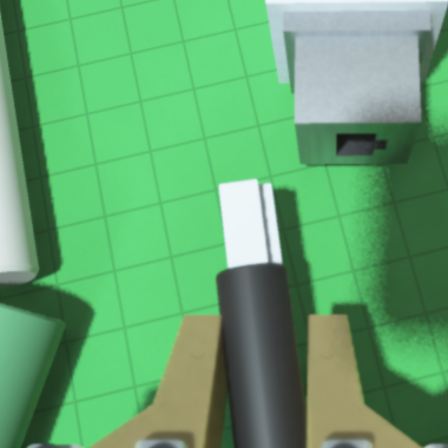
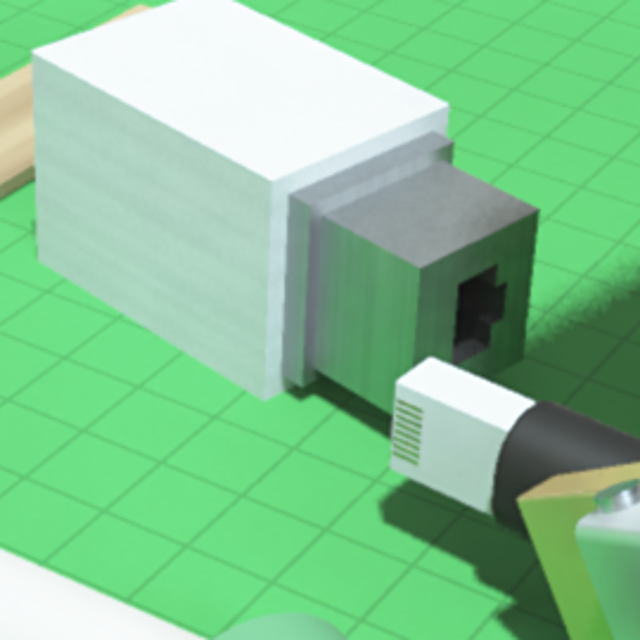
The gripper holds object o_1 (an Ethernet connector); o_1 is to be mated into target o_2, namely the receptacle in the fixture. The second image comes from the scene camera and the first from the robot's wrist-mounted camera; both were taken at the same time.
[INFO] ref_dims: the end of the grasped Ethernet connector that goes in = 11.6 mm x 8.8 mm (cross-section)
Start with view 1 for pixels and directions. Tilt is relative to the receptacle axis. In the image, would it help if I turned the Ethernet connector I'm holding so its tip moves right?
Yes

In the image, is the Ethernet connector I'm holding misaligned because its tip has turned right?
No

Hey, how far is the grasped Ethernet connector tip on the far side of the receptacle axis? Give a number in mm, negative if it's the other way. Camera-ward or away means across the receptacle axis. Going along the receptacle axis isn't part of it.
1.0

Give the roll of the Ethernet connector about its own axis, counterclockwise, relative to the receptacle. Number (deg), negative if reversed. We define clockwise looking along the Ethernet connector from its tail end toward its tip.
-1
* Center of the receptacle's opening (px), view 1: [355, 145]
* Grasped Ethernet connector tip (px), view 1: [241, 190]
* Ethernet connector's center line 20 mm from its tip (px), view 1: [254, 300]
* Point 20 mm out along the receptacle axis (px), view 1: [356, 252]
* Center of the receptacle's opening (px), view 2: [474, 316]
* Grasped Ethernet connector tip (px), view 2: [408, 412]
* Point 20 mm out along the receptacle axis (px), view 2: [603, 386]
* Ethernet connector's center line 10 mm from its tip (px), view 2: [482, 445]
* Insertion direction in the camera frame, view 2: [-0.72, -0.41, 0.57]
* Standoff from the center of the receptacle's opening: 8.6 mm
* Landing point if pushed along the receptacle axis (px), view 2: [353, 379]
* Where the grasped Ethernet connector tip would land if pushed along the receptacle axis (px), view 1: [242, 145]

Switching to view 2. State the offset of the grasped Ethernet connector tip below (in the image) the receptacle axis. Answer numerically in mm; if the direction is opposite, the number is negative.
13.5

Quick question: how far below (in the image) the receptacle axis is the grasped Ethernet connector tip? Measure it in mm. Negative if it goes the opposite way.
13.5
